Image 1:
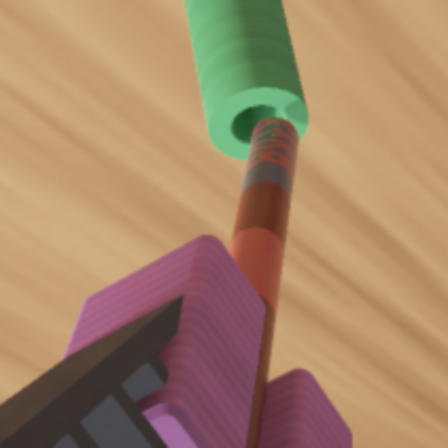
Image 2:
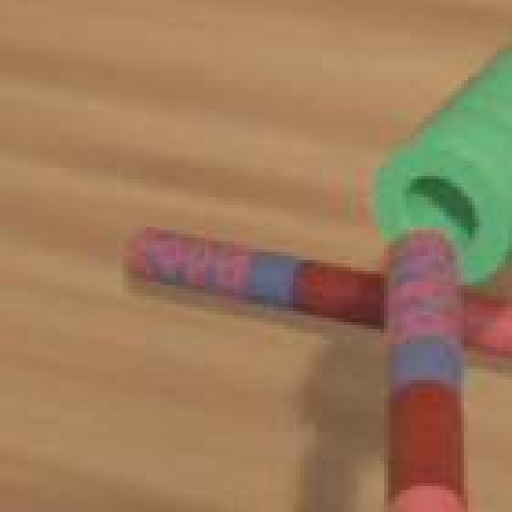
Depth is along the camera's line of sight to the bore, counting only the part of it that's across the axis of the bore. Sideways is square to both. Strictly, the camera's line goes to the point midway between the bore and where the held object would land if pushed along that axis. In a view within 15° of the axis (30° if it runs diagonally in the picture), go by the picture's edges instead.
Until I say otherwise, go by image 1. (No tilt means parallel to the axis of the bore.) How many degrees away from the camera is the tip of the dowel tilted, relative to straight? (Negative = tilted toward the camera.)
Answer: 27.4°
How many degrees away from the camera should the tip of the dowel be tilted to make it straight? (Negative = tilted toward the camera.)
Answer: -27.4°
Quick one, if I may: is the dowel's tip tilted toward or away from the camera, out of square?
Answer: Away
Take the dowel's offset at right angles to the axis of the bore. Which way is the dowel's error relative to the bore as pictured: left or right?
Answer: Right
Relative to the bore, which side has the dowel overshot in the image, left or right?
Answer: Right
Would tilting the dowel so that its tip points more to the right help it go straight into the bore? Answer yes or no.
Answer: no
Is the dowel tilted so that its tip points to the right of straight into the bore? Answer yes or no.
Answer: yes
